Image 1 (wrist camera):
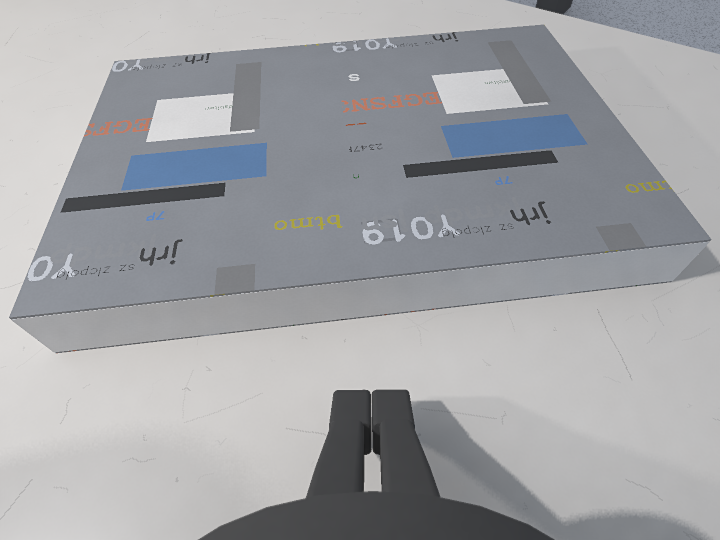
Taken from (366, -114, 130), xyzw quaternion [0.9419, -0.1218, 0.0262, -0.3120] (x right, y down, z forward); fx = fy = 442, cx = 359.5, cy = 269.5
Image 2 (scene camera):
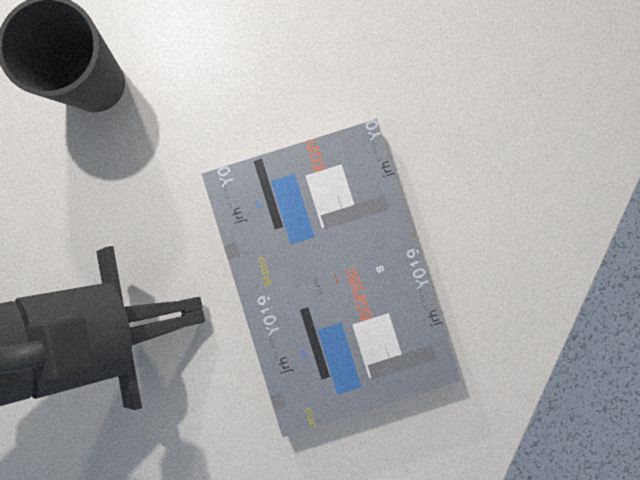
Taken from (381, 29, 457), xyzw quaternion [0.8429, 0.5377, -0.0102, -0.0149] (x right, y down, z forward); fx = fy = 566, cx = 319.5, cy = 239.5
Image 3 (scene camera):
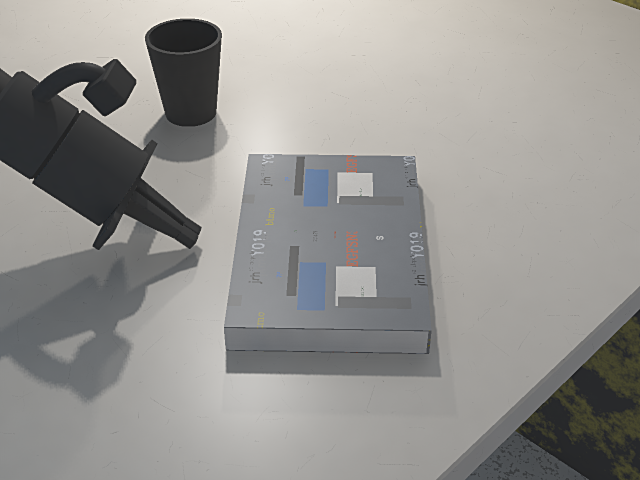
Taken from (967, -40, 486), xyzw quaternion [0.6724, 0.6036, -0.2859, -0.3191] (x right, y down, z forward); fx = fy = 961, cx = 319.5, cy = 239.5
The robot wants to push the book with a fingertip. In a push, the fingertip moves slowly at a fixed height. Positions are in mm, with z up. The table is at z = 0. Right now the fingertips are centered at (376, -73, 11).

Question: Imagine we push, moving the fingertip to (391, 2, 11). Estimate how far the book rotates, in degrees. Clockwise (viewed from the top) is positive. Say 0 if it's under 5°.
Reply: 0

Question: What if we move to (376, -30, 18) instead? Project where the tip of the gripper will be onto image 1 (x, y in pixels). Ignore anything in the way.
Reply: (335, 267)

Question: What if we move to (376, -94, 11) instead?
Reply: (393, 485)

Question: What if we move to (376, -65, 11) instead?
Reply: (363, 377)

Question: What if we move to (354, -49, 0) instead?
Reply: (286, 360)
